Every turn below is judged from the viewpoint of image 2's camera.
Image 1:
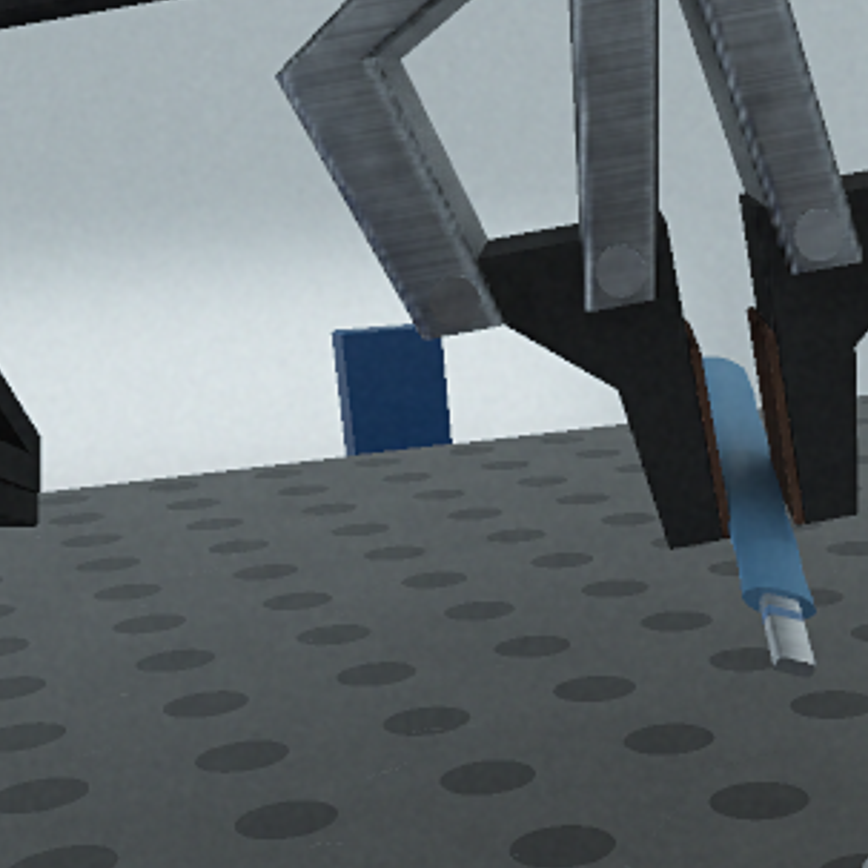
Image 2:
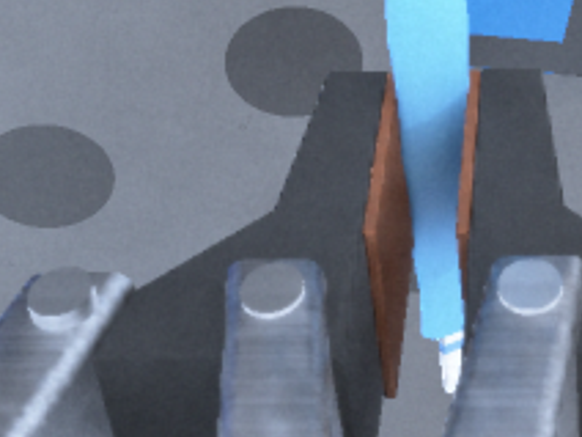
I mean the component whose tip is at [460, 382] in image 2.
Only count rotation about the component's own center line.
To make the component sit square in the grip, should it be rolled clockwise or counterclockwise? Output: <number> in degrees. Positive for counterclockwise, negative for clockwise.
-26
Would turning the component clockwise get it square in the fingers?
yes
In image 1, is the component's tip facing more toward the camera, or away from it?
toward
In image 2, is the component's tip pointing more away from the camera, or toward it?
away
